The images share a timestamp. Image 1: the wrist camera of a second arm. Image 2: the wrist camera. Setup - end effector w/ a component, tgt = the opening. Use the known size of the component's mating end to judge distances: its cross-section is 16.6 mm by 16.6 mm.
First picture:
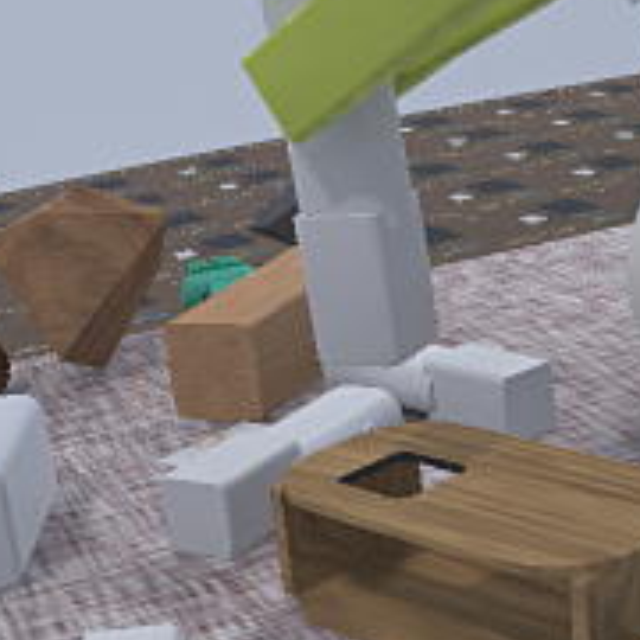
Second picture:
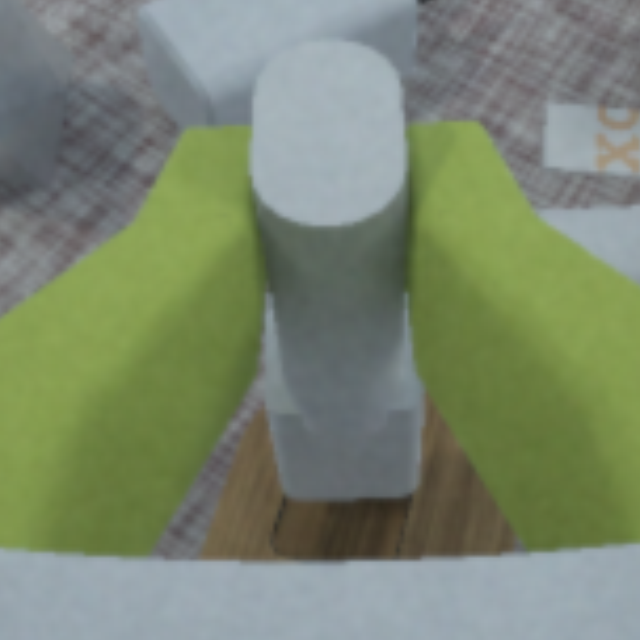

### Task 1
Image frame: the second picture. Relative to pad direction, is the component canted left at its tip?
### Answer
no
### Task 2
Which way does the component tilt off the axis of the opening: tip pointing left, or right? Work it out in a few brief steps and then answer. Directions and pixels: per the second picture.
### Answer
Tip at [349, 441]
50 mm back along its center line: [334, 216]
If it were straight, that would be at [353, 231]
The difference has a component of 19.5 px left
At about 11.19 px/mm, that's 19.5 / 11.19 = 1.7 mm
Its top leans asin(1.7 / 50) = 2° that way, so its tip points right
=> right
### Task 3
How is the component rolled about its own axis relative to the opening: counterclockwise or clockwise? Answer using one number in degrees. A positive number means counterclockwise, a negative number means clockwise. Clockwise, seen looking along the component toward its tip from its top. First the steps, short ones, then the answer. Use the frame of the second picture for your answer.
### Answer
Across its tip, its midline runs from [286, 443] to [413, 439]
Matched to the opening, that would run from [288, 428] to [411, 453]
So it's rolled about 15° counterclockwise
=> 15
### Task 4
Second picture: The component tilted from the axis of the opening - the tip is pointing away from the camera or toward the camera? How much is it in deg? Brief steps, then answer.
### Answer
If it were straight, the component would be seen about 22° from end-on
It's seen about 24° from end-on
Its top leans 24 - 22 = 2° away from the camera, so its tip points toward the camera
=> toward, 2 degrees
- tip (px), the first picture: [380, 350]
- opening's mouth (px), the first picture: [402, 474]
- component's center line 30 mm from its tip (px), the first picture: [351, 180]
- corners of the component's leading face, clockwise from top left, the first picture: [318, 364], [365, 334], [442, 336], [397, 367]
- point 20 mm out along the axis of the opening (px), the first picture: [390, 365]
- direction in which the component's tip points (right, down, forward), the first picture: [0.19, 0.93, 0.30]
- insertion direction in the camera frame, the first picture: [0.15, 0.94, 0.30]
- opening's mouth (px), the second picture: [344, 511]
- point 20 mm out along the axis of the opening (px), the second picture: [344, 462]
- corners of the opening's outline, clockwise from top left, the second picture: [301, 447], [416, 472], [388, 578], [268, 551]
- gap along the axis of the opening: 22.4 mm
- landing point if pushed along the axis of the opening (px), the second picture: [348, 499]
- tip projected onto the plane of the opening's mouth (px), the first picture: [394, 471]
